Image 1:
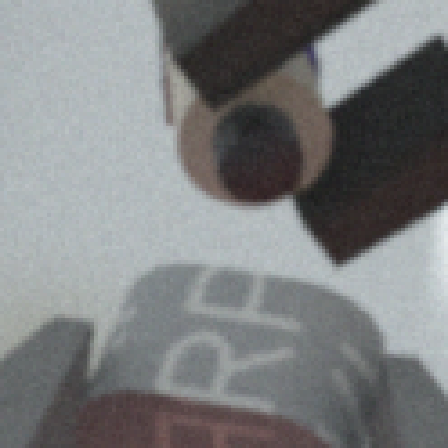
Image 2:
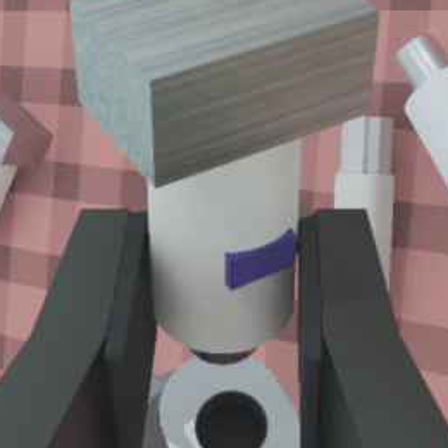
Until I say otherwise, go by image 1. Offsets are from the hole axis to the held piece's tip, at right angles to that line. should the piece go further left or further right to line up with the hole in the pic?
further right

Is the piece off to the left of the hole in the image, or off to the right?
It's off to the left.

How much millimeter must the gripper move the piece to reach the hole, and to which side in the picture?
4 mm to the right

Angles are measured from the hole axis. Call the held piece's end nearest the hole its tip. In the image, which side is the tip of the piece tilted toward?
Right

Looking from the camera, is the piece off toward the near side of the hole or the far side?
Far side

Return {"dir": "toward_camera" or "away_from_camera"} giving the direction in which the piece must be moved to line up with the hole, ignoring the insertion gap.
{"dir": "toward_camera"}

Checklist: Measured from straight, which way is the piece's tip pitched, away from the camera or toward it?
The tip is pitched 20° toward the camera.
